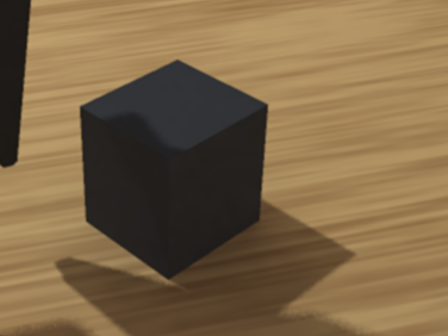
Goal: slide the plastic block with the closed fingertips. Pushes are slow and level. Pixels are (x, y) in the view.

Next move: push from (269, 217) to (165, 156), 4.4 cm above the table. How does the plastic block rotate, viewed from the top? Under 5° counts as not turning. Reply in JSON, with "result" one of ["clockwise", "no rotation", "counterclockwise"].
{"result": "clockwise"}
